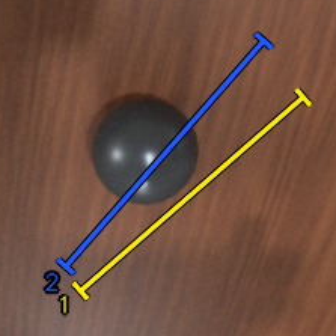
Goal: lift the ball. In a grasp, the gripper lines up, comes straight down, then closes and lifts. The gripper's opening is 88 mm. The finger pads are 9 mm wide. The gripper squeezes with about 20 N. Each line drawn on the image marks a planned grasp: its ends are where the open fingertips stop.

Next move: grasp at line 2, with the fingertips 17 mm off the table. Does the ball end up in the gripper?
Yes.
